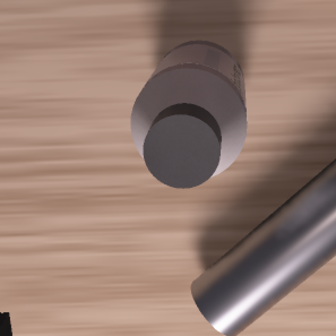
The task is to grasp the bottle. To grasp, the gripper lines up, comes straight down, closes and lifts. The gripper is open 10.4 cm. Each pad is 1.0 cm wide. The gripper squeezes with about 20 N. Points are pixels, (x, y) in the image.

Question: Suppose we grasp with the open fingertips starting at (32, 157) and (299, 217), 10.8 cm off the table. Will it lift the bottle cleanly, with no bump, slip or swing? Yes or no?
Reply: No
